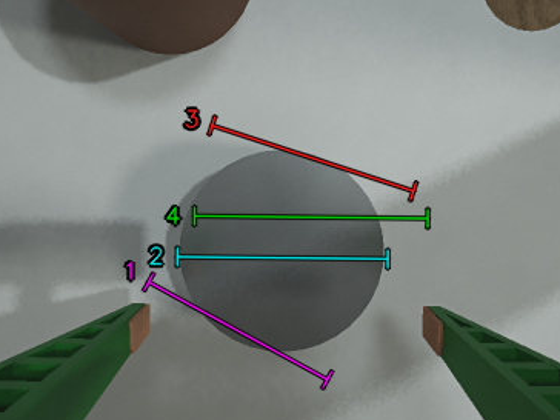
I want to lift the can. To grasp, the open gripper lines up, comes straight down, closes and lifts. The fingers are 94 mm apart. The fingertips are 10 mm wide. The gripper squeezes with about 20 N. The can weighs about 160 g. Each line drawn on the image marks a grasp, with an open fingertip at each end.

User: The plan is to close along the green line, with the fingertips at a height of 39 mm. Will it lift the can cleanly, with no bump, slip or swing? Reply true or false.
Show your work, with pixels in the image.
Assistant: Open fingertips: (194, 216) and (427, 218)
Way in: clear.
Between the pads: nothing. They close 4 mm short of it.
Answer: false
